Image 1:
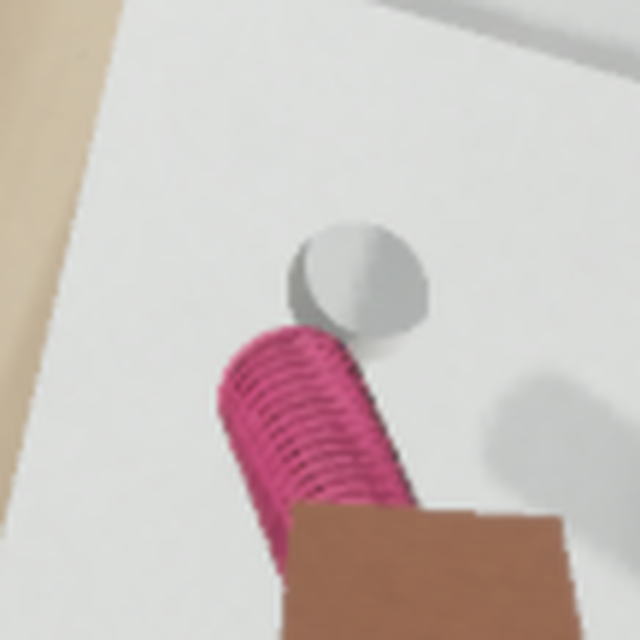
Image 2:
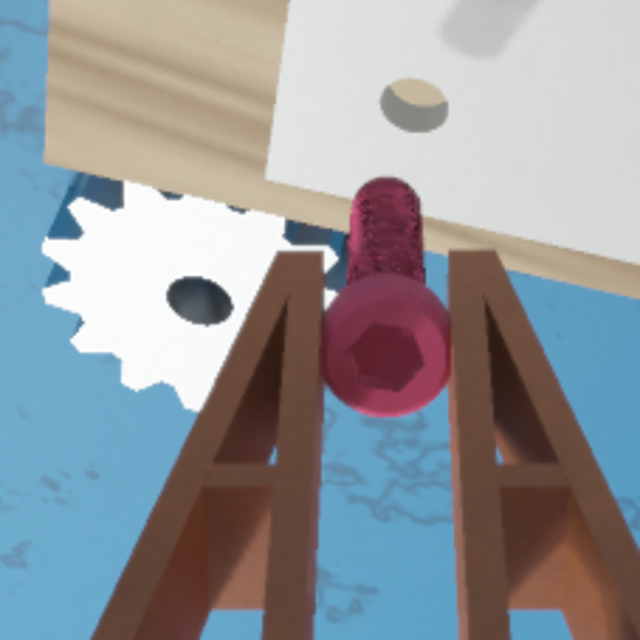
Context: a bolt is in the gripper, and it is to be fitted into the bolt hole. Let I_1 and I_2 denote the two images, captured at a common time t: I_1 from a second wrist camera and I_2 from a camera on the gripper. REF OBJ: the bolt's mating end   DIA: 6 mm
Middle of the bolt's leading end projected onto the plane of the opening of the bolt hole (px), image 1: (357, 290)
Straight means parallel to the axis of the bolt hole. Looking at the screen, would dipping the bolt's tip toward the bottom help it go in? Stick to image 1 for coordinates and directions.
Yes
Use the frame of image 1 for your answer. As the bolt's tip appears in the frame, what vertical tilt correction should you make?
Tip tilted down
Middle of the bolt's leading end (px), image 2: (386, 208)
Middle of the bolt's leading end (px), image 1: (288, 388)
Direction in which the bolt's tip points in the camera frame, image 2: [0.00, -0.29, 0.96]
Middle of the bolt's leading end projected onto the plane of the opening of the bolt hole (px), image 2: (413, 106)
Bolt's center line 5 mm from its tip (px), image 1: (313, 451)
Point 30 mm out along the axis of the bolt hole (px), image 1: (191, 527)
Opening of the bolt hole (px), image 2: (414, 105)
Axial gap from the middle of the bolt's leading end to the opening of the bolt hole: 13.7 mm
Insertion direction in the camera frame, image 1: [0.19, -0.31, 0.93]
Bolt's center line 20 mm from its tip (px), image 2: (386, 289)
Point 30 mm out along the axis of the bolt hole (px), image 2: (350, 346)
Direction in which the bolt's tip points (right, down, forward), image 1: [-0.22, -0.50, 0.84]
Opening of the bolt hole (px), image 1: (357, 292)
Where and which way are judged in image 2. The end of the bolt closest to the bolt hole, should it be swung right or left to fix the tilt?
It should be swung right.
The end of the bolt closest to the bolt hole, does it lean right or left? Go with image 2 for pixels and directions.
It leans left.
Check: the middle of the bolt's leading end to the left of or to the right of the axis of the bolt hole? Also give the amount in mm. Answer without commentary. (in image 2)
0.1 mm left
